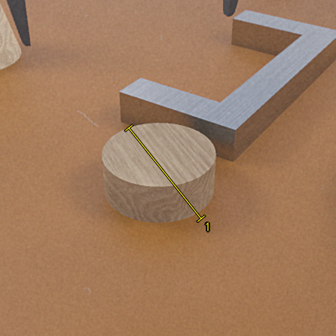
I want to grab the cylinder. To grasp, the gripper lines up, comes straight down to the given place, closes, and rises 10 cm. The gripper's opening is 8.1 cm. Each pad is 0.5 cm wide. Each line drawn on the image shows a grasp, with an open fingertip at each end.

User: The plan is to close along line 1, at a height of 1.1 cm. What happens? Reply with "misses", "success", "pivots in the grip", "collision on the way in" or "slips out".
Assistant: success
